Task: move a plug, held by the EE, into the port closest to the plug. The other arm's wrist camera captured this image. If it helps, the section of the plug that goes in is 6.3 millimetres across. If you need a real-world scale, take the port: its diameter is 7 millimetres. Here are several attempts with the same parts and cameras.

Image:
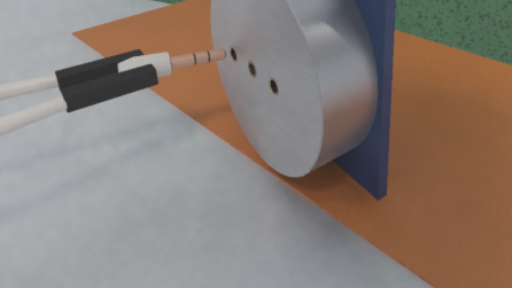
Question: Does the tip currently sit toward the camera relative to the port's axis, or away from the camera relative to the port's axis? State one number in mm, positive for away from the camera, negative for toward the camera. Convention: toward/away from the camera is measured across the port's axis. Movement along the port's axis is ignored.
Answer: 3.7
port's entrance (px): (233, 54)

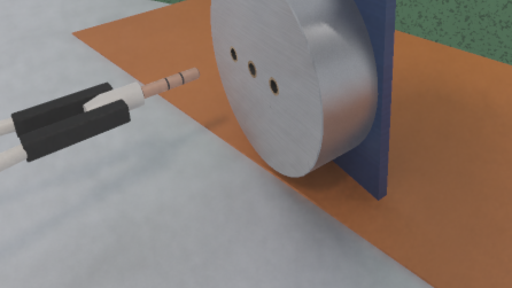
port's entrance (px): (233, 54)
